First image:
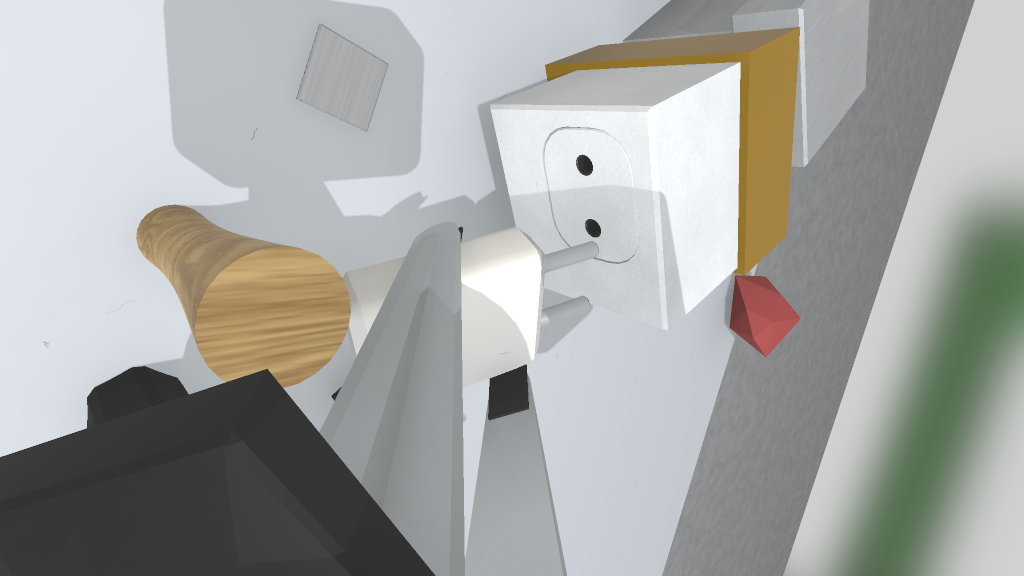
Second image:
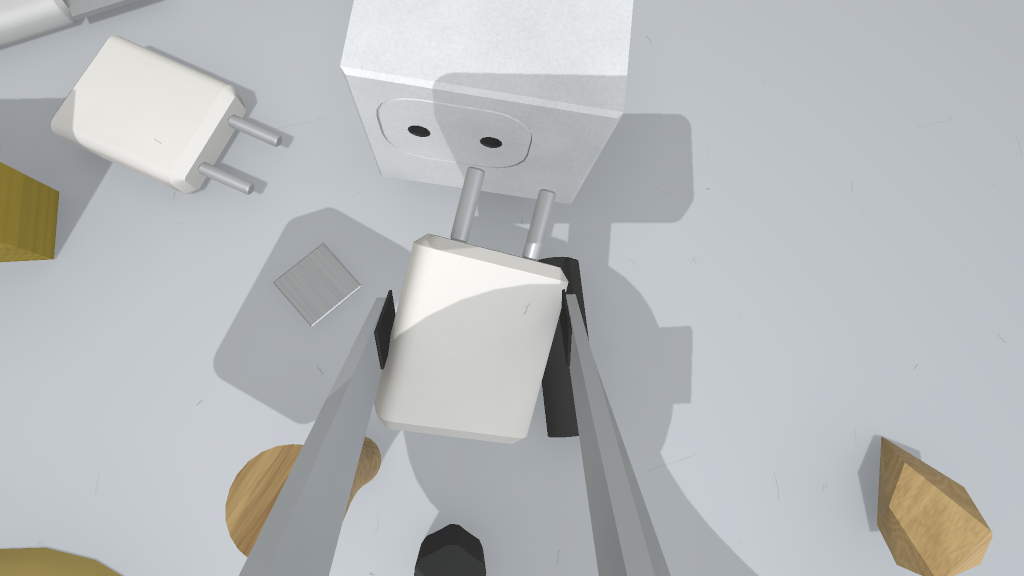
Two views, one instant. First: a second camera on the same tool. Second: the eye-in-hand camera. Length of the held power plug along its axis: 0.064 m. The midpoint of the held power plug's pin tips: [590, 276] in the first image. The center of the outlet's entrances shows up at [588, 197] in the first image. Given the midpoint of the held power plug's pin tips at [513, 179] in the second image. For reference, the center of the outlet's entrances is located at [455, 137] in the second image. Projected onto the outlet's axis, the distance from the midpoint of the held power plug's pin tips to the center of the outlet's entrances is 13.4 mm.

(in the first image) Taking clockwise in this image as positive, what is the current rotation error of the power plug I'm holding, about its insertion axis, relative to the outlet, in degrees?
+16°
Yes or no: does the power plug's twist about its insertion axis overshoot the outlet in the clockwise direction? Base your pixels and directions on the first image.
Yes
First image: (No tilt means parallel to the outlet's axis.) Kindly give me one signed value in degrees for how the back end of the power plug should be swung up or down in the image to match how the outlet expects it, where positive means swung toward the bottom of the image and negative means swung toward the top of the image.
+15°
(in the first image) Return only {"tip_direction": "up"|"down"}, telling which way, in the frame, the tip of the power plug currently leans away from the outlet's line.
{"tip_direction": "down"}
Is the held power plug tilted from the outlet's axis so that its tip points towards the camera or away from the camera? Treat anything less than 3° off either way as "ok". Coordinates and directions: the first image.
Towards
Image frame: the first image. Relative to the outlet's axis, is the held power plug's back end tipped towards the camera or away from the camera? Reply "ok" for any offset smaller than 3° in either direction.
Away
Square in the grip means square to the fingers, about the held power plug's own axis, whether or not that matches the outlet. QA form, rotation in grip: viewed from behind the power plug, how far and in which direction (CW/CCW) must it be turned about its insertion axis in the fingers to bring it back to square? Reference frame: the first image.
19° CCW
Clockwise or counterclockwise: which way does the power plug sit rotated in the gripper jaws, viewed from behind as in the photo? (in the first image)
Clockwise
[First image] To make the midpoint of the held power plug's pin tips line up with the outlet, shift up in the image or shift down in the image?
Up
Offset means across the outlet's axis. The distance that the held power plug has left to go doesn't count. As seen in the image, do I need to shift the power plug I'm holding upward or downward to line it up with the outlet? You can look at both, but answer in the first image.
upward
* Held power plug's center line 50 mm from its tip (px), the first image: [414, 334]
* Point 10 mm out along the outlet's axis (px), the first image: [565, 211]
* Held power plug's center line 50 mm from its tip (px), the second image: [462, 375]
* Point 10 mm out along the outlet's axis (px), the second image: [449, 172]
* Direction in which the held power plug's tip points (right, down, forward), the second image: [0.25, -0.96, -0.08]
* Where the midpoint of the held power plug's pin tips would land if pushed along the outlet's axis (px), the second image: [519, 129]
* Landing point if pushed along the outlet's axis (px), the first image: [620, 255]
